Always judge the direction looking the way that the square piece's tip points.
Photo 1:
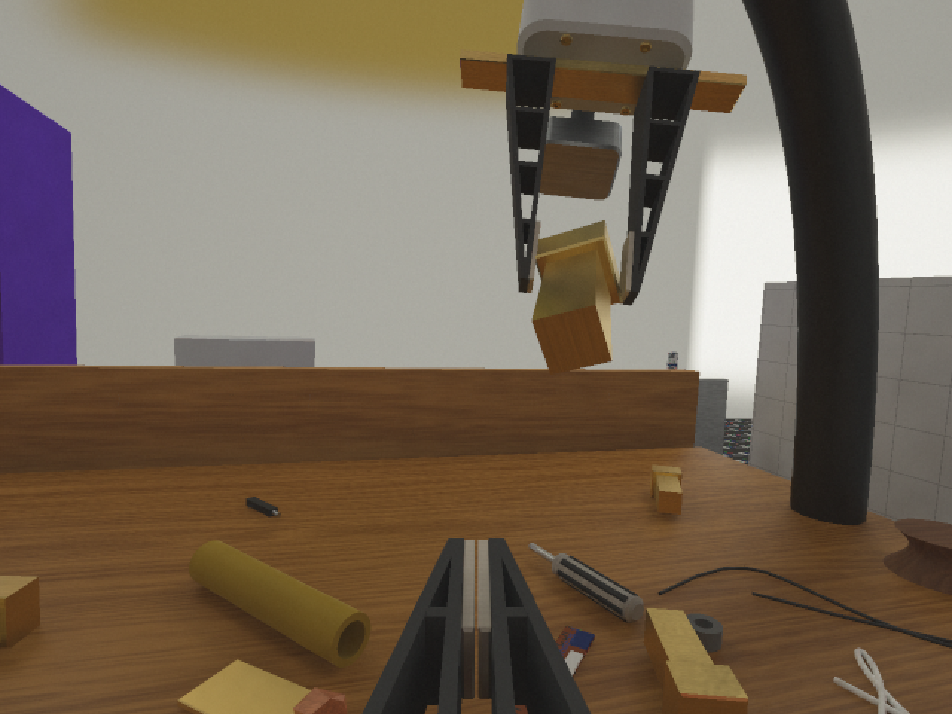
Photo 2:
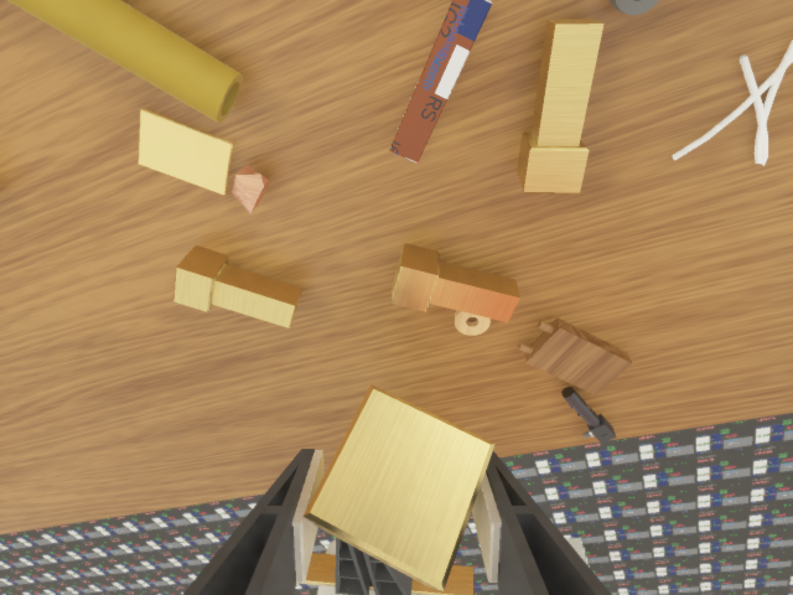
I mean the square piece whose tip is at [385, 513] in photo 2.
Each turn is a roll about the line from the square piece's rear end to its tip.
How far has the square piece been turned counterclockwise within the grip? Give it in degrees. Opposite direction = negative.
-25.0
